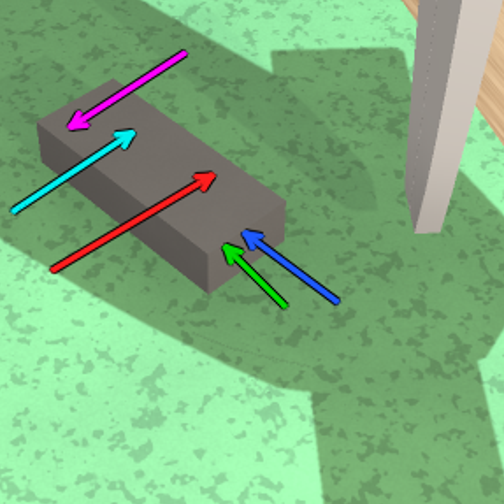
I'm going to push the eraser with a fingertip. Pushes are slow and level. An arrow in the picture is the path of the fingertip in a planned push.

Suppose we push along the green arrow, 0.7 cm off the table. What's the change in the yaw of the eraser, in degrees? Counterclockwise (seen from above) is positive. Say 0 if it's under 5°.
0
